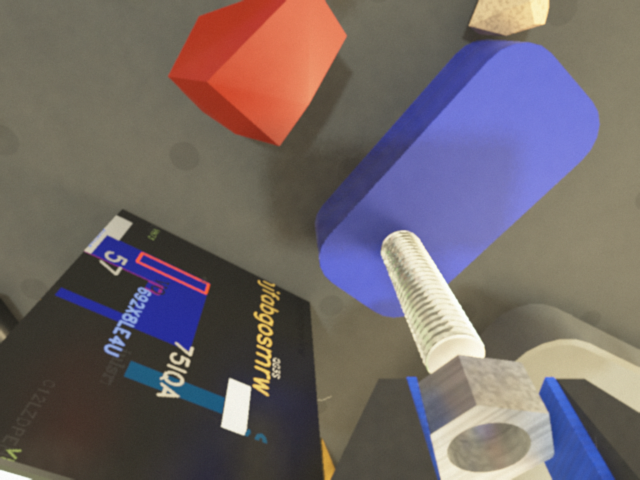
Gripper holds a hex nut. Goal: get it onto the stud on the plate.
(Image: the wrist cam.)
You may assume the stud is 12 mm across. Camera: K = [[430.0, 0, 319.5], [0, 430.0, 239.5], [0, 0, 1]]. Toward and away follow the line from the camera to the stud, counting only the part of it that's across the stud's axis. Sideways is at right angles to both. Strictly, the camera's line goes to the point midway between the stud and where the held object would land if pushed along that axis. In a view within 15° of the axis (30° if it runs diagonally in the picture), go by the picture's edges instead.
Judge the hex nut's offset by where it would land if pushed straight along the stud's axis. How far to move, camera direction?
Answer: 0.7 mm toward the camera.
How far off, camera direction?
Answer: 0.7 mm too far from the camera.
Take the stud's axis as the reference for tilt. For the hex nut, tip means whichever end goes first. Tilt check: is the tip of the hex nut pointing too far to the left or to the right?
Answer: right
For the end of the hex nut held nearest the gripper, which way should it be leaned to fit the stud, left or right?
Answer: right
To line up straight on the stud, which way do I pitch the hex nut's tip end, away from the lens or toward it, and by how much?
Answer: Away from the lens, 2°
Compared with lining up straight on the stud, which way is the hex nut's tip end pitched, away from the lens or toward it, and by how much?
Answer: Toward the lens, 2°
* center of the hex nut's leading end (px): x=469, y=395
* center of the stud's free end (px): x=455, y=359
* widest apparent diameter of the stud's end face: 60 px
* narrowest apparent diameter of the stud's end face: 43 px
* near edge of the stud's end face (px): x=445, y=339
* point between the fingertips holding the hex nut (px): x=473, y=400
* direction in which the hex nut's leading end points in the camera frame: [0.00, -0.52, 0.86]
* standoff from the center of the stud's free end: 8.1 mm
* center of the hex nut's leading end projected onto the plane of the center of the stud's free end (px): x=453, y=363
